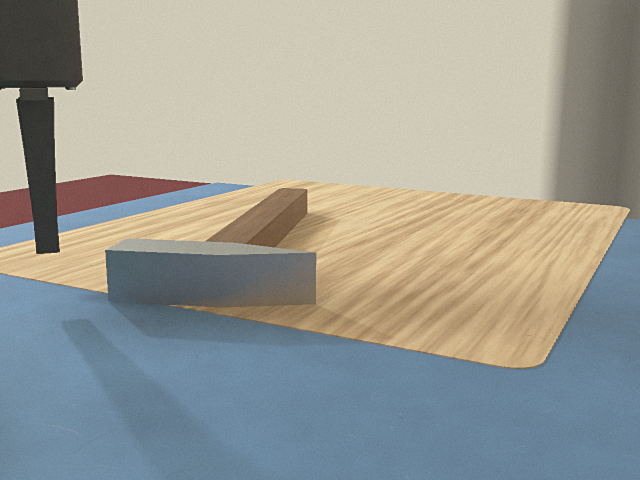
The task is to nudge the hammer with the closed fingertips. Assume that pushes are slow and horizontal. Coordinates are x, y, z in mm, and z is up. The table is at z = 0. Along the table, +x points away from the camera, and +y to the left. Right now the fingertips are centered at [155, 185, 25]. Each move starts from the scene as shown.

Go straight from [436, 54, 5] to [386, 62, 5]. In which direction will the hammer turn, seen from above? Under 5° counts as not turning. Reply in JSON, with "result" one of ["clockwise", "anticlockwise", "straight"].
{"result": "straight"}

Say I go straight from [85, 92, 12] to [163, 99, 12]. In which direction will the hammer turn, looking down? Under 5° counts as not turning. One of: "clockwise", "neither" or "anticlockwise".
neither

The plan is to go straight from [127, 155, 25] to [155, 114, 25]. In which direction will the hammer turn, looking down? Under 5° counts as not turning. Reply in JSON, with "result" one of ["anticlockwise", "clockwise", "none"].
{"result": "clockwise"}
